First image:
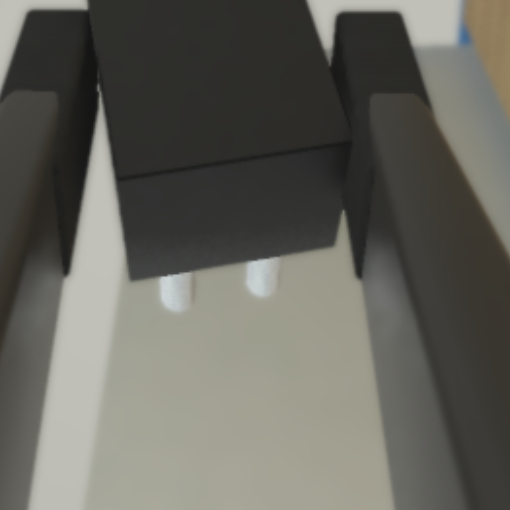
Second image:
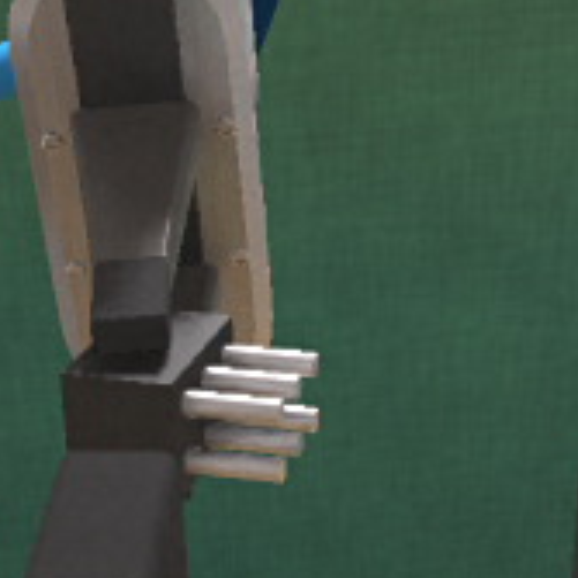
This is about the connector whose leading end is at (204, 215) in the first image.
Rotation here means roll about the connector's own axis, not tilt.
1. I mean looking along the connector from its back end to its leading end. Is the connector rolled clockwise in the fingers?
No
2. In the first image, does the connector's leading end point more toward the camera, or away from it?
Away
